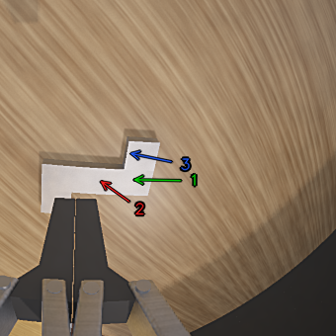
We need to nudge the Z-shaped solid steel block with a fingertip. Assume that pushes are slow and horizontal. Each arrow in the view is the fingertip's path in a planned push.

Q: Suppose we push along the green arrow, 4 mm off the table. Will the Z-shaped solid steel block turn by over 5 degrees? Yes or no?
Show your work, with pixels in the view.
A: The push goes from (180, 180) to (134, 179).
In the view, it goes mostly left.
The center of mass is at (97, 178).
The push's line passes through the center of mass.
Pushing left, through the center of mass, slides it with almost no turn.
Answer: No
